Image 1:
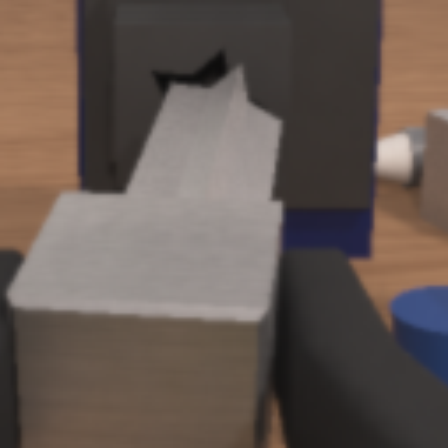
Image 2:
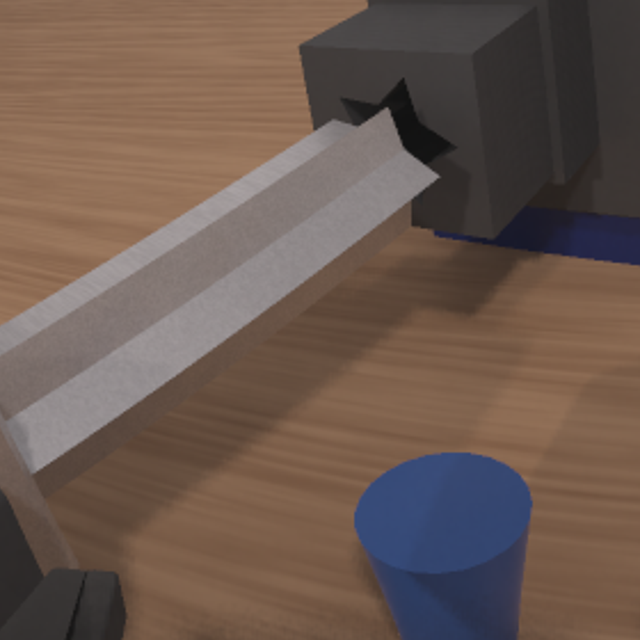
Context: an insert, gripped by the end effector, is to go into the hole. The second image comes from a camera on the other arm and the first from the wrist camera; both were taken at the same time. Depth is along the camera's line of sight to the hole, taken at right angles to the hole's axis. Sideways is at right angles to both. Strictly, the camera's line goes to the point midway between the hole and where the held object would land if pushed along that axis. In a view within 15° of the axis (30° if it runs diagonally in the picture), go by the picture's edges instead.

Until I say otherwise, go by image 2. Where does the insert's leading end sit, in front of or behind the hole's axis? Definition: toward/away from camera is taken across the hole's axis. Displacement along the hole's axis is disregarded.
in front
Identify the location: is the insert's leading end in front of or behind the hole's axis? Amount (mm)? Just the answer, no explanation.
in front, 2 mm
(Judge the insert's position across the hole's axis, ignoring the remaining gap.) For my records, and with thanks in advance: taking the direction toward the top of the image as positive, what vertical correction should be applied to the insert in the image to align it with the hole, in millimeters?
+2 mm
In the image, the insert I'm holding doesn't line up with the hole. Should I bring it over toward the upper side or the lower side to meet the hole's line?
upper
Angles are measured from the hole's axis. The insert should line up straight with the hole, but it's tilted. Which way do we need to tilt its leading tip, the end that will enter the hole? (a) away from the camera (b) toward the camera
a
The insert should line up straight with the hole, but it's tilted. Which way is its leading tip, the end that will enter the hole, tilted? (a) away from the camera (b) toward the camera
b
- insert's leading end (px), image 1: (220, 119)
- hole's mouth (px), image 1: (202, 107)
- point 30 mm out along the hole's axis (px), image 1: (209, 151)
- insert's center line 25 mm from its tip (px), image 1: (207, 166)
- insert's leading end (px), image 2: (383, 164)
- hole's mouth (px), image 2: (394, 141)
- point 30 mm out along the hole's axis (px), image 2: (281, 225)
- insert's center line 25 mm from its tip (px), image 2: (269, 245)
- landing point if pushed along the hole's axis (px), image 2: (409, 143)
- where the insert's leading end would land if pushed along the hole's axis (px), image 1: (218, 108)
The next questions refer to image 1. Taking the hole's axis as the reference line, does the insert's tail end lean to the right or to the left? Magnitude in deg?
left, 8 degrees
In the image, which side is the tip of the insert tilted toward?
Right
